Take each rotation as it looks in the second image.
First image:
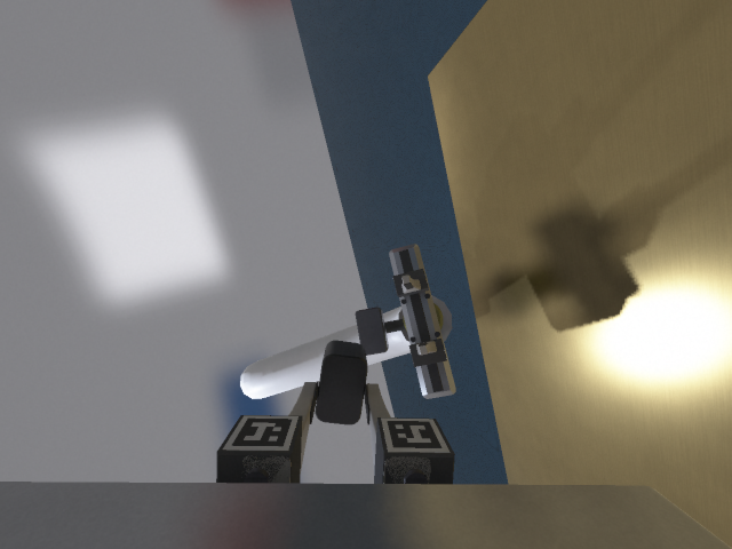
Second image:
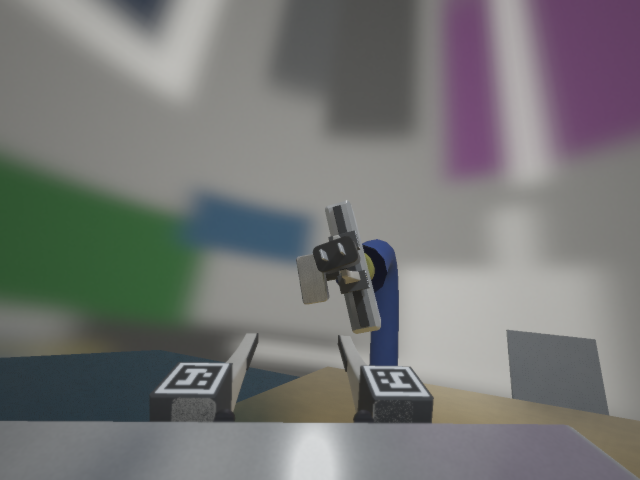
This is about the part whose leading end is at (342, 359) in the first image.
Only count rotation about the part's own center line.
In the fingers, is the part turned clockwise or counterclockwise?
Counterclockwise
